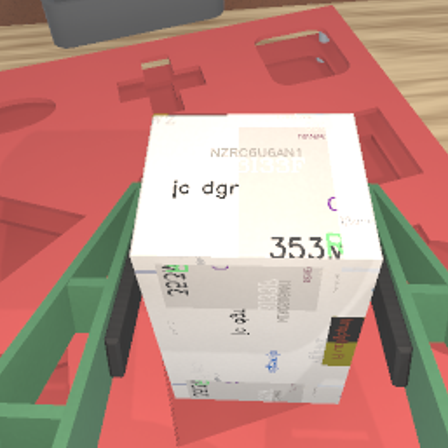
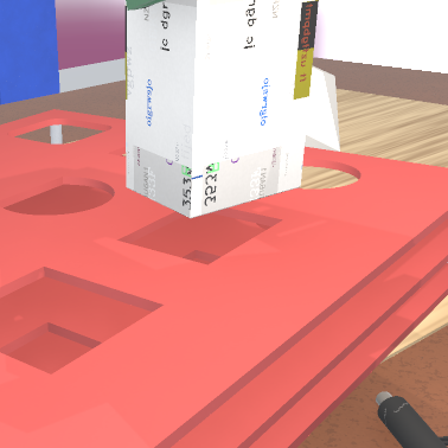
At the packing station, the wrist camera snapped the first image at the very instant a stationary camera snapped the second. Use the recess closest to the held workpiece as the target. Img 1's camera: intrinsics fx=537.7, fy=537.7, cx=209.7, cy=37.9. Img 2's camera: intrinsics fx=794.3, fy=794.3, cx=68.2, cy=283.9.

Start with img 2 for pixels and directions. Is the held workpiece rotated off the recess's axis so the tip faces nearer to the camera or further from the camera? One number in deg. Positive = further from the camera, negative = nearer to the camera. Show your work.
Tip at (212, 188)
30 mm back along its center line: (217, 73)
If it were straight, that would be at (215, 72)
The difference has a component of 0.7 px nearer to the camera
At about 0.75 px/mm, that's 0.7 / 0.75 = 0.9 mm
Its top leans asin(0.9 / 30) = 2° that way, so its tip points further from the camera
Answer: 2

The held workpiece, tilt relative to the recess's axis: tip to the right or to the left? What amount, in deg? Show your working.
Tip at (212, 188)
30 mm back along its center line: (217, 73)
If it were straight, that would be at (215, 72)
The difference has a component of 2.0 px to the right
At about 4.1 px/mm, that's 2.0 / 4.1 = 0.5 mm
Its top leans asin(0.5 / 30) = 1° that way, so its tip points to the left
Answer: 1° left

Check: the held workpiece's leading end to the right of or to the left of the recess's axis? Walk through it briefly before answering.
Tip at (212, 188), recess at (201, 229)
Gap along the axis ≈ 10.4 mm
Pushed straight in, it lands at (211, 224)
Its miss has a component of 9.6 px to the right
Scale that way ≈ 3.78 px/mm
Offset = 9.6 / 3.78 = 2.5 mm
Answer: right

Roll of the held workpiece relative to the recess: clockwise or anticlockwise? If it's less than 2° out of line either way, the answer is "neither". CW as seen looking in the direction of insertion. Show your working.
Across its tip, its midline runs from (156, 203) to (263, 174)
Matched to the recess, that would run from (172, 208) to (247, 169)
So it's rolled about 17° clockwise
Answer: clockwise

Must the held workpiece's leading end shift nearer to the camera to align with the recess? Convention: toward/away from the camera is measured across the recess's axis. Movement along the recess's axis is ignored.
yes

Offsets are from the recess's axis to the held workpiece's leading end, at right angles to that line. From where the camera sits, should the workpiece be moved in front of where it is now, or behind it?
in front
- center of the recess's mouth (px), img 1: (237, 359)
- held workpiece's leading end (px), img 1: (255, 336)
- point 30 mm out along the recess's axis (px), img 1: (235, 304)
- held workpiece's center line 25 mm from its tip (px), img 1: (254, 290)
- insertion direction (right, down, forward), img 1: [0.05, 0.78, 0.63]
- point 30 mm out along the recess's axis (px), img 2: (203, 117)
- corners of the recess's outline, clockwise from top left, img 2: (116, 240), (196, 201), (283, 219), (207, 264)
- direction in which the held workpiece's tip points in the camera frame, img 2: [0.04, 0.89, 0.45]
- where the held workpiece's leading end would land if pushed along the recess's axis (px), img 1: (255, 354)
